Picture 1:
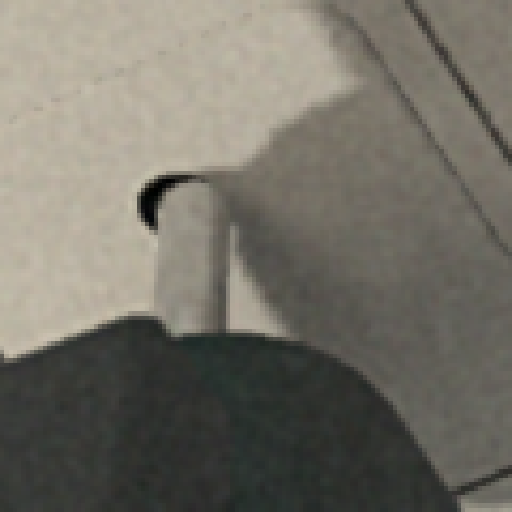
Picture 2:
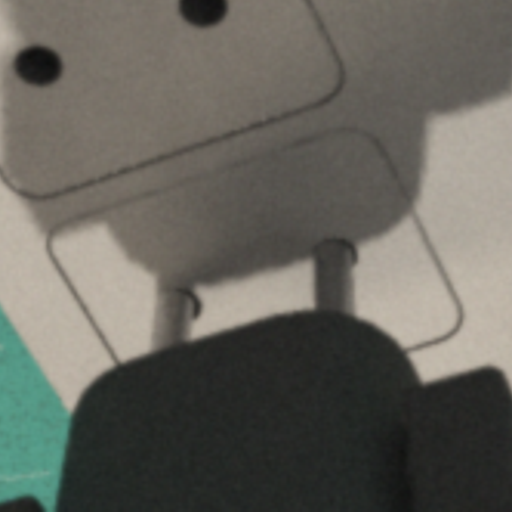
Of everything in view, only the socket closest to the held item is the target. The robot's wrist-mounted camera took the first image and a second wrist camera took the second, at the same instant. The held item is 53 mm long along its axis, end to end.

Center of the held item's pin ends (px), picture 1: [267, 309]
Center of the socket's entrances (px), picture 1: [254, 311]
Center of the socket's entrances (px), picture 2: [256, 282]
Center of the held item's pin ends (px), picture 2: [253, 278]
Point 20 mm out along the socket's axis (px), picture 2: [249, 442]
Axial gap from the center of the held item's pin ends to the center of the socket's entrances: 0.3 mm
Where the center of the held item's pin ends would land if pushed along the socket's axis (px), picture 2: [253, 275]
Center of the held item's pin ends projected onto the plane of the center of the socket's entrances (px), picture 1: [267, 305]
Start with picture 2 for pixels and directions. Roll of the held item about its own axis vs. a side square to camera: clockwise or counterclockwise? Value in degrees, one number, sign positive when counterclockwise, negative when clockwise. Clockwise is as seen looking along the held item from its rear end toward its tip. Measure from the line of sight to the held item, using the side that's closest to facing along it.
24
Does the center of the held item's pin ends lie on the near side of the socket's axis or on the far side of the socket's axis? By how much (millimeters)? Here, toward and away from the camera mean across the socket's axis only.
0.9 mm to the near side
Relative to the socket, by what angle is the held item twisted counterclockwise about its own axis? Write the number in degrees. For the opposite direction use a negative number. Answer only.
-1
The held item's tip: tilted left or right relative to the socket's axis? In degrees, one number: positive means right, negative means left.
0
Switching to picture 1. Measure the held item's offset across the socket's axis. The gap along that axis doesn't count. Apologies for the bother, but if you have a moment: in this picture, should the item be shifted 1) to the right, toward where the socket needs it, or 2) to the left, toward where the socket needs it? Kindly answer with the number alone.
2
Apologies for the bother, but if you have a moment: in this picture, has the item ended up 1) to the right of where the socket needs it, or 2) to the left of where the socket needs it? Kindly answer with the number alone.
1
